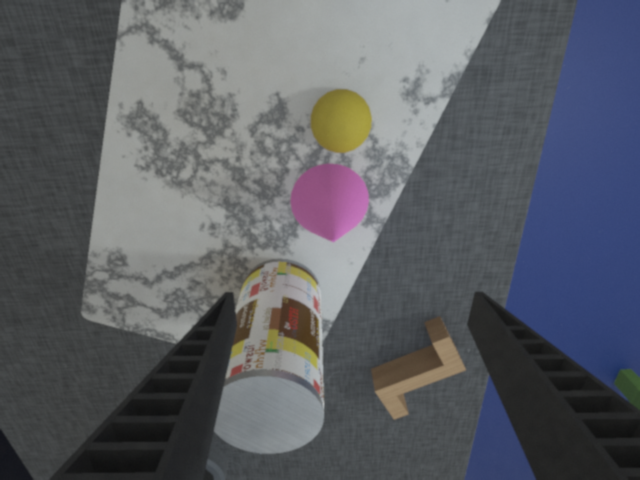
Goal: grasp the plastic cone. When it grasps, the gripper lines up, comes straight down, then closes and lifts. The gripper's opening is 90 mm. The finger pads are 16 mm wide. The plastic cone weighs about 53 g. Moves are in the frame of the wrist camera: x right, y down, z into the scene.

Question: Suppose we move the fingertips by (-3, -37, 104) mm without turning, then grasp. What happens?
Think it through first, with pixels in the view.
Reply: Open fingertips: (265, 222) and (404, 223)
Their height above the table: 43 mm
Way in: clear.
The fingers overlap it by 20 mm from their tips.
Width at the pads: 19 mm
Once gripped, the pads press on it about 25° from head-on.
Weight: about 53 g
Center of mass: (330, 210), 2 mm horizontally from the middle of where it's gripped
The pads can hold that.
Answer: It's held firmly, and lifts cleanly.
